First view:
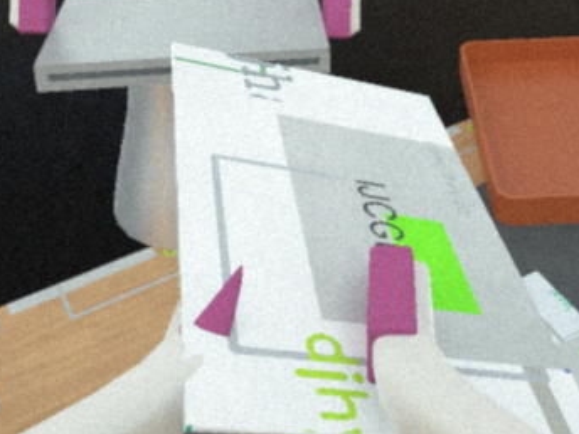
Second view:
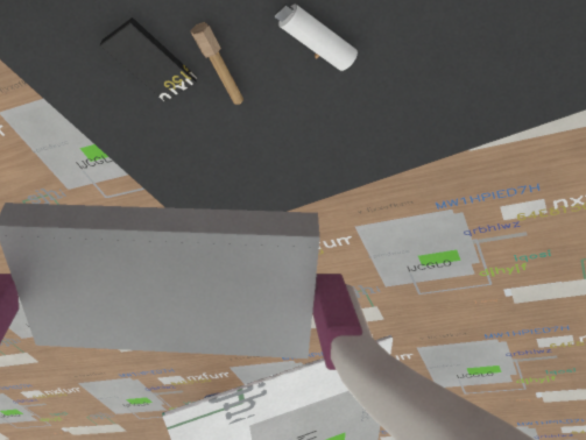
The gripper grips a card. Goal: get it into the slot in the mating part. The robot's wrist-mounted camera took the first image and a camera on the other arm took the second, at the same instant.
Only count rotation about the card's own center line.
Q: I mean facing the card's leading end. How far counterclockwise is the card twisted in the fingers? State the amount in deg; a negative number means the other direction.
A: +21
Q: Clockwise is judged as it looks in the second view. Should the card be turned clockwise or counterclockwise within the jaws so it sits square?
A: clockwise
